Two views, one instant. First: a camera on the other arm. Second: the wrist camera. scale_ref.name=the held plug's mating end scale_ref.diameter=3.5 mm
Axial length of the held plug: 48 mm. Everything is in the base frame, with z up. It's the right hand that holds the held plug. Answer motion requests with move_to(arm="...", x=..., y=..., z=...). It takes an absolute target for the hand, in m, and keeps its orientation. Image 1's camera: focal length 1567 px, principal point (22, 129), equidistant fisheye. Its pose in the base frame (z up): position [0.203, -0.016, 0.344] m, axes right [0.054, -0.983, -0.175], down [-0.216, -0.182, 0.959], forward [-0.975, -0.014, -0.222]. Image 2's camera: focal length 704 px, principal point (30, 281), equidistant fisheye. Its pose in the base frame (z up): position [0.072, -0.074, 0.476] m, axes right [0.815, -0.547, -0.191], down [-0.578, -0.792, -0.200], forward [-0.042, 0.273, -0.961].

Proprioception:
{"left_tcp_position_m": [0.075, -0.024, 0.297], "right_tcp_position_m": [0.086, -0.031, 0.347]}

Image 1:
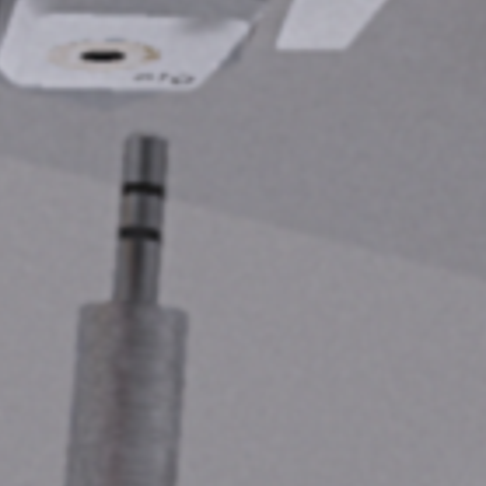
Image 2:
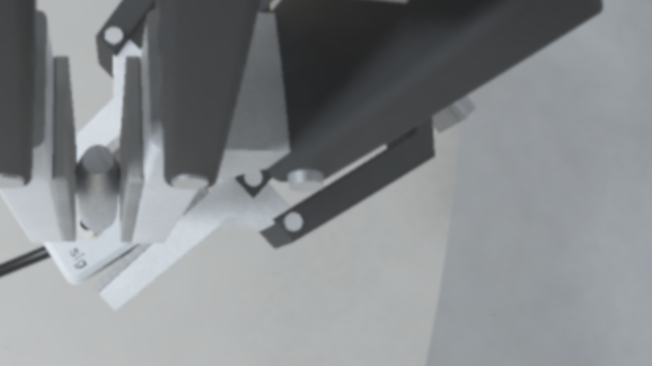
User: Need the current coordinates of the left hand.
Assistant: [0.075, -0.024, 0.297]
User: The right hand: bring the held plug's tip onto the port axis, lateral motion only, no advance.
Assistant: move_to(arm="right", x=0.085, y=-0.028, z=0.348)
